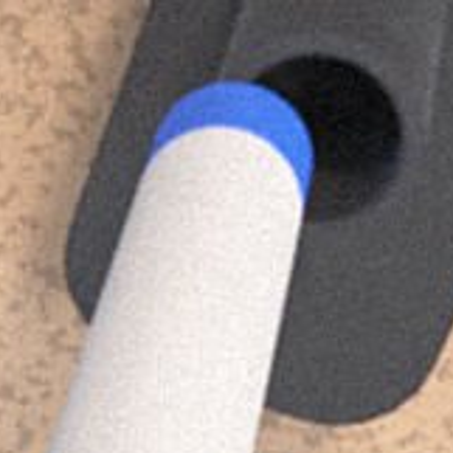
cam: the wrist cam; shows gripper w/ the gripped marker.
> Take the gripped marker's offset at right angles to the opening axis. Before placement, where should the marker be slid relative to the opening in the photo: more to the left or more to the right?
It should be slid more to the right.
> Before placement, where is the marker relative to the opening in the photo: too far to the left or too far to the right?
It's too far to the left.
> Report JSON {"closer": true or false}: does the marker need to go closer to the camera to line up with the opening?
{"closer": true}
